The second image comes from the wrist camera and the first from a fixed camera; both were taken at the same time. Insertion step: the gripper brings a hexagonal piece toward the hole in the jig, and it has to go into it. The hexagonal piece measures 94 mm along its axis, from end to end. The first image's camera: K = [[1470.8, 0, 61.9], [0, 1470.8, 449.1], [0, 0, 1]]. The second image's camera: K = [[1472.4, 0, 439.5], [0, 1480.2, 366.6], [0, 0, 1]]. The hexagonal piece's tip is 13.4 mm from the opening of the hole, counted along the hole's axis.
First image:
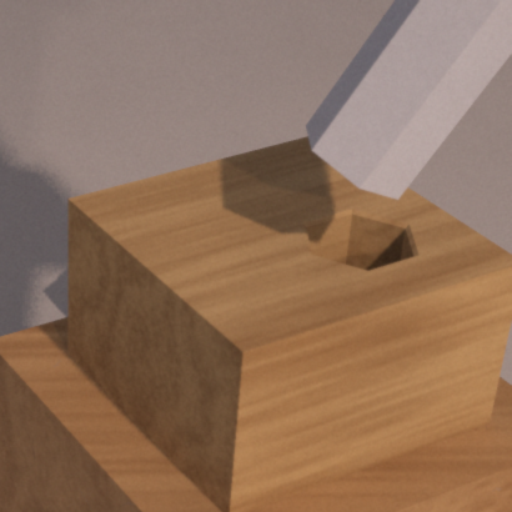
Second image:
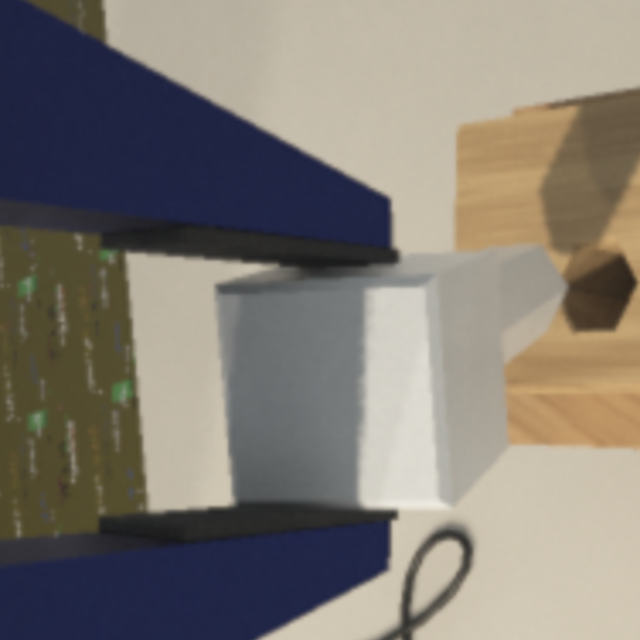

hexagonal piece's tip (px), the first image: (351, 162)
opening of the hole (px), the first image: (359, 238)
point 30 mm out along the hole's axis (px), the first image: (388, 27)
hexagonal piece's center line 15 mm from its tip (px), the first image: (423, 66)
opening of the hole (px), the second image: (594, 285)
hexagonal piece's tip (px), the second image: (518, 289)
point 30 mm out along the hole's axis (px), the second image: (473, 263)
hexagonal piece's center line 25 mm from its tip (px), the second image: (484, 308)
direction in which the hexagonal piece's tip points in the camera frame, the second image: [0.24, -0.16, 0.96]
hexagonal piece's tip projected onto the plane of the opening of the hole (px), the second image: (570, 297)
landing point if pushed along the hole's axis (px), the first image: (340, 252)
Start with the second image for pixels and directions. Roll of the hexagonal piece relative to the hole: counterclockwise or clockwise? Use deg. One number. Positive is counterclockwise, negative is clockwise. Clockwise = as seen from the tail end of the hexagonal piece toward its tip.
-1
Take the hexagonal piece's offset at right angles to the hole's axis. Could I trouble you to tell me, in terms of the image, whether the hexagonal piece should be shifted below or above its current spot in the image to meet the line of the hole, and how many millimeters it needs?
Above, 2.6 mm
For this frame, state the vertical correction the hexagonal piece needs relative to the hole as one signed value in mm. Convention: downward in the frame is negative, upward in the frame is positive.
+2.6 mm
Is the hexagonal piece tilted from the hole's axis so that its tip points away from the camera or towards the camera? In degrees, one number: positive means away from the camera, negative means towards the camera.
29
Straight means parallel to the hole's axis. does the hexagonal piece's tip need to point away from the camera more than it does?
no
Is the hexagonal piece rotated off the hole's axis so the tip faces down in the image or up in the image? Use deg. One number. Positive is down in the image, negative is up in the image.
-8
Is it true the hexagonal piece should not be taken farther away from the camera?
Yes
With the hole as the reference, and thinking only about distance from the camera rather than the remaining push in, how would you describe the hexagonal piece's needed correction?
Closer to the camera
